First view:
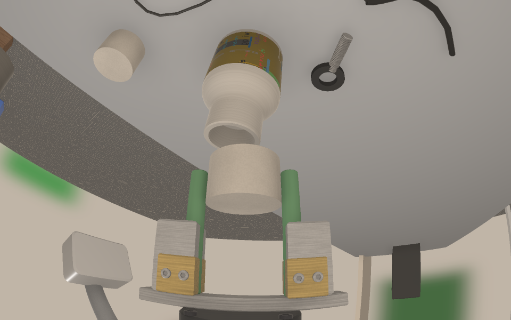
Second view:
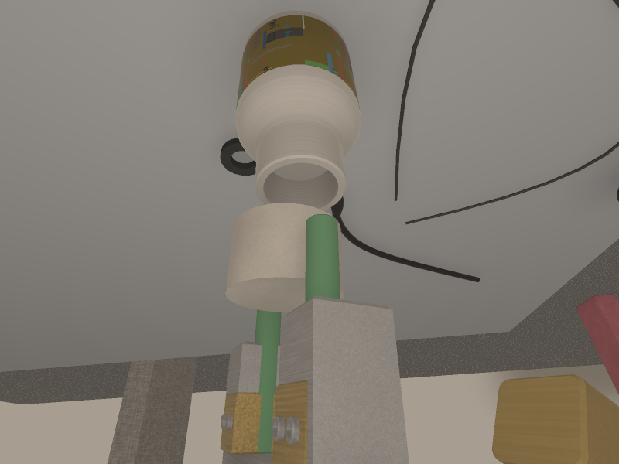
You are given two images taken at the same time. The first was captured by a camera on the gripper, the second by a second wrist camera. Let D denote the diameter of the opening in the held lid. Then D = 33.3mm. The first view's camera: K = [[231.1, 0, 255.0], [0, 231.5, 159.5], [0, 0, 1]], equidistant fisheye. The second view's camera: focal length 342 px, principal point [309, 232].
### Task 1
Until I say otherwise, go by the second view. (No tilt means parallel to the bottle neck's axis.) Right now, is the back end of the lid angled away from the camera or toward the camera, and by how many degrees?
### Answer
Away from the camera, 6 degrees
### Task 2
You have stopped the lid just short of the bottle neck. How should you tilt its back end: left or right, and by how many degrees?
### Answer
Right, 3°
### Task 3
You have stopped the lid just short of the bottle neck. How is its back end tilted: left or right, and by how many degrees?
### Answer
Left, 3°
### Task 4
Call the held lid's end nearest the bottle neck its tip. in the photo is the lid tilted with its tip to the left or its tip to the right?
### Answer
right
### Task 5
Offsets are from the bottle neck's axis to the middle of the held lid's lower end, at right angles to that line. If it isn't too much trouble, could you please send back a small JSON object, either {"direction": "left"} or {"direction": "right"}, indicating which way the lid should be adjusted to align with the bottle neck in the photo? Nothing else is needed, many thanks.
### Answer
{"direction": "right"}
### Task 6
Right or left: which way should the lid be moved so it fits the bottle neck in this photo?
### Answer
right
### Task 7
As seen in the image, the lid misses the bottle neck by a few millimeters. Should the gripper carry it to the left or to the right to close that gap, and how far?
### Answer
To the right, 5.0 mm
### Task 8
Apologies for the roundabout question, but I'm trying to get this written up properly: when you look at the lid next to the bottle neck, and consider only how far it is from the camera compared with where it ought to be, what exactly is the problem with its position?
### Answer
It's too far from the camera
